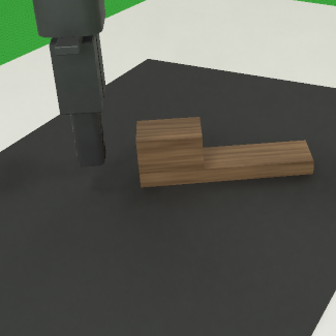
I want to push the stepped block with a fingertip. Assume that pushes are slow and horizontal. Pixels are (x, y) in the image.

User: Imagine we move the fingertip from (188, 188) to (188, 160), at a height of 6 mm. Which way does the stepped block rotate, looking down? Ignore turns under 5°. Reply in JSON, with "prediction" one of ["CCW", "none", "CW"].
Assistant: {"prediction": "CW"}
